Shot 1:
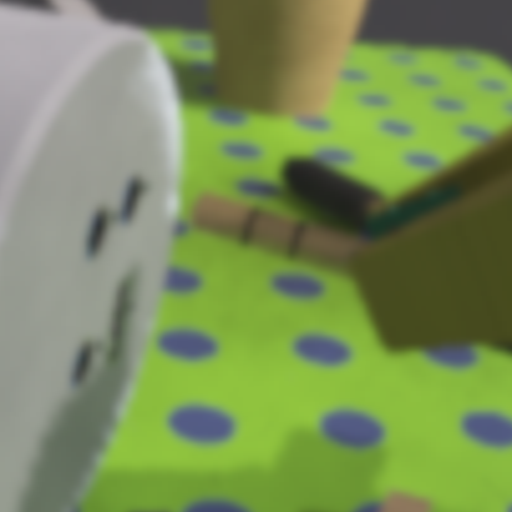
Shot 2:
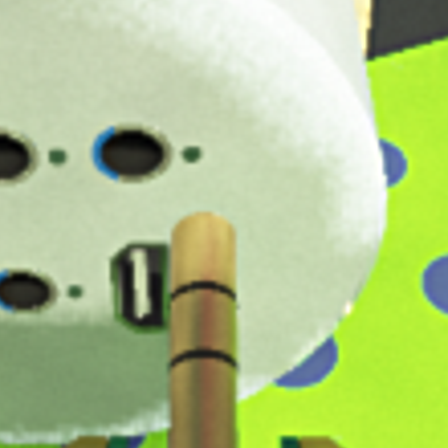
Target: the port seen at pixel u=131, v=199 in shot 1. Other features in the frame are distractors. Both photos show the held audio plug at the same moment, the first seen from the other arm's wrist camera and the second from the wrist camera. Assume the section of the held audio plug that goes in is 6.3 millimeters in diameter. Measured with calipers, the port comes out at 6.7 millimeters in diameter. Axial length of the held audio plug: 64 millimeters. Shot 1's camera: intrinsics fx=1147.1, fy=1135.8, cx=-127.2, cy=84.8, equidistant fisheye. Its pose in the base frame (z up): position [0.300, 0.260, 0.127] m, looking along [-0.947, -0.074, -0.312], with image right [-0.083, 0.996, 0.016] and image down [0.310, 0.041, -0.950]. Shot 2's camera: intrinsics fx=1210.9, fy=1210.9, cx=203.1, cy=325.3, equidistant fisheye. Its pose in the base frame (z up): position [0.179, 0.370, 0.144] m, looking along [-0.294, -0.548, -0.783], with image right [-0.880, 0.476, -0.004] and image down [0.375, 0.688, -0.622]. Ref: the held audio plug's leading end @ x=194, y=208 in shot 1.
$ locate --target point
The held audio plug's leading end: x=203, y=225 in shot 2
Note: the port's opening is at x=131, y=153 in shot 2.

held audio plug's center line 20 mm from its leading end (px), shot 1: x=316, y=247
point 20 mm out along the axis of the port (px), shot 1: x=258, y=228
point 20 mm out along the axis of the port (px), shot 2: x=126, y=303
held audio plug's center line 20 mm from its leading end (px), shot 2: x=203, y=400
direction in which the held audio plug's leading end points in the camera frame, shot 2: [0.00, -0.83, 0.55]
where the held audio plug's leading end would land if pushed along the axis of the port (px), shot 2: x=202, y=169
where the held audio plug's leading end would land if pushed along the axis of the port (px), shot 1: x=146, y=197

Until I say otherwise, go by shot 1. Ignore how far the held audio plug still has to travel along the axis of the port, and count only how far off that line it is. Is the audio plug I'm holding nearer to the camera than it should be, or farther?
It's farther than it should be.

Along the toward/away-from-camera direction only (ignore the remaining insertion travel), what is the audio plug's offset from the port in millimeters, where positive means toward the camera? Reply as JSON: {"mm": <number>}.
{"mm": -7.6}

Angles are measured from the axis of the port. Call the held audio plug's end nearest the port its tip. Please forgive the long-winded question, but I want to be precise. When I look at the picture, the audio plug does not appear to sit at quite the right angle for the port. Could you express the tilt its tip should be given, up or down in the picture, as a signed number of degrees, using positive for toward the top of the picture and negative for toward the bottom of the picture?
-5°

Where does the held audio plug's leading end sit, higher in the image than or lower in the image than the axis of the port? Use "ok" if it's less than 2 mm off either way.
ok

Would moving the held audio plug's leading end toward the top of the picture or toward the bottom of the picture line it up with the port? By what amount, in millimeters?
down, 0.8 mm
